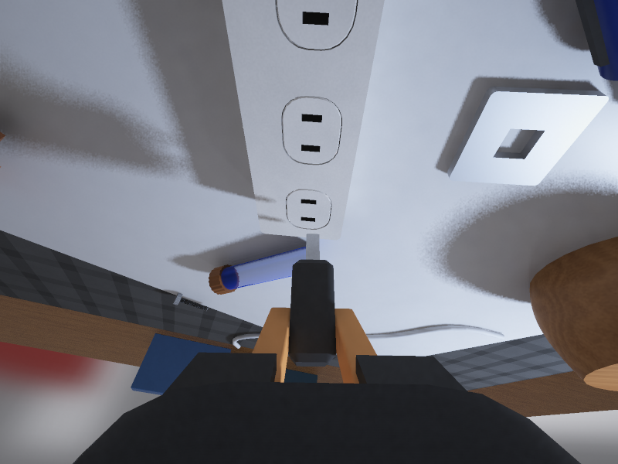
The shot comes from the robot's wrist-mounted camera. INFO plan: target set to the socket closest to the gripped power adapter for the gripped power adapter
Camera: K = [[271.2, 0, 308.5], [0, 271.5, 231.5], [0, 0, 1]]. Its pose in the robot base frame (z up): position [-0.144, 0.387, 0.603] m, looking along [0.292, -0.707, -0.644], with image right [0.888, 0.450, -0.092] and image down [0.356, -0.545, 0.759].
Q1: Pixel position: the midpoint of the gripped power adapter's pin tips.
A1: (312, 240)

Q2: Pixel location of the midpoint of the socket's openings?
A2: (308, 210)

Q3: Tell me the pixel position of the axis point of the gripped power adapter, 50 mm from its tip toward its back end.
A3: (311, 348)

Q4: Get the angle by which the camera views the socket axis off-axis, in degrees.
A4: 45 degrees

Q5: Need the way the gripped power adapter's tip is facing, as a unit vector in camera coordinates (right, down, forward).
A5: [0.01, -0.87, 0.49]

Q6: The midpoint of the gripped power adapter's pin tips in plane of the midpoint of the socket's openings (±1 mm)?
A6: no

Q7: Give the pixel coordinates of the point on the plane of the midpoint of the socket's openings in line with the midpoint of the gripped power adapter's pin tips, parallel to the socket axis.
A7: (314, 222)

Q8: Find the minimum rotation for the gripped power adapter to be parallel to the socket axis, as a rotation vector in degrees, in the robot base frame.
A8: [-8, -9, 0]

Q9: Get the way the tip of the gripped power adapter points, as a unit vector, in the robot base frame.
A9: [-0.15, 0.13, -0.98]

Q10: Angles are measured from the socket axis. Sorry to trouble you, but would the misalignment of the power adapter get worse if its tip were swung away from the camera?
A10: No

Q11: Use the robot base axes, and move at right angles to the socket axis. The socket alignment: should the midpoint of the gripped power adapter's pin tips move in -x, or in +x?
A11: -x

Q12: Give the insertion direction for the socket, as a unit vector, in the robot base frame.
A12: [0.00, 0.00, -1.00]

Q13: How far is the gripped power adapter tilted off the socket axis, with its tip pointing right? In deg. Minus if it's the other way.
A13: -5

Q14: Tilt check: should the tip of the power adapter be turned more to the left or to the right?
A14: right

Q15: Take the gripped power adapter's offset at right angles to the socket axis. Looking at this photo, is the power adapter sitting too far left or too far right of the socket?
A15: It's sitting too far right.

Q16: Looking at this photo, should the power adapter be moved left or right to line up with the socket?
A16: It should be moved left.

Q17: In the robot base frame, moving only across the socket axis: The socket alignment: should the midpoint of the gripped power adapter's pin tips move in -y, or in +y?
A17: +y

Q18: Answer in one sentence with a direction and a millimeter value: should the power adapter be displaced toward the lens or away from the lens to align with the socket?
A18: It should be displaced 7.9 mm toward the lens.

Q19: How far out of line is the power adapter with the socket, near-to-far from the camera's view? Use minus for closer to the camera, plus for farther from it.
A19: +7.9 mm
